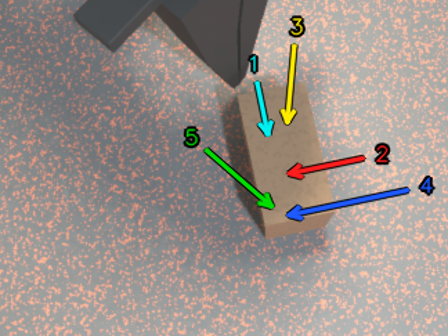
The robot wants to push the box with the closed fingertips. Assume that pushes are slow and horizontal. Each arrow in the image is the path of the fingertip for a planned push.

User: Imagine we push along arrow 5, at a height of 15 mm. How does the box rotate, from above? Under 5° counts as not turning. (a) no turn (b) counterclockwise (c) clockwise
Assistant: b
